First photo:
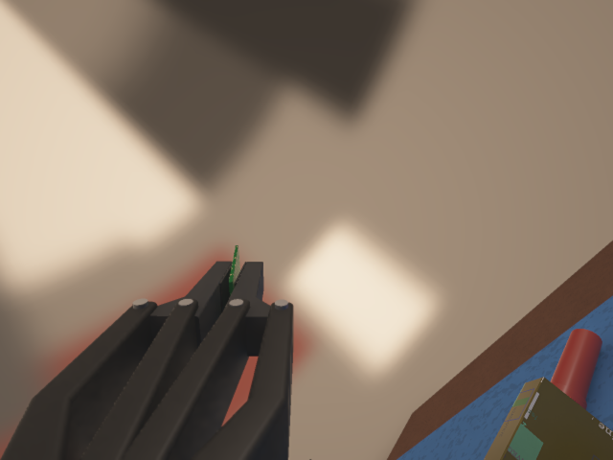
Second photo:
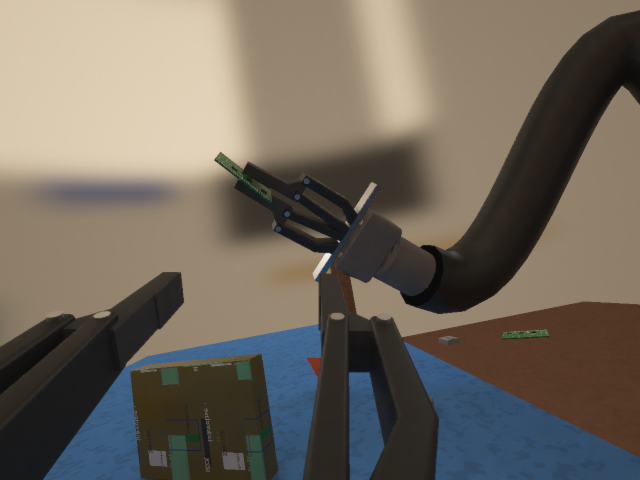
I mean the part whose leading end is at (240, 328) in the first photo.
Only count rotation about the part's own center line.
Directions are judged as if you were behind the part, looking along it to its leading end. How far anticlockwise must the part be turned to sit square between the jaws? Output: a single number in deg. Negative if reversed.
-9

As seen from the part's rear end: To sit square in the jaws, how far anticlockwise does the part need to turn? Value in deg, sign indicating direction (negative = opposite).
-9

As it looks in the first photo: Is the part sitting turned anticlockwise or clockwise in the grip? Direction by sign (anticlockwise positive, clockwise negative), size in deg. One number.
+9
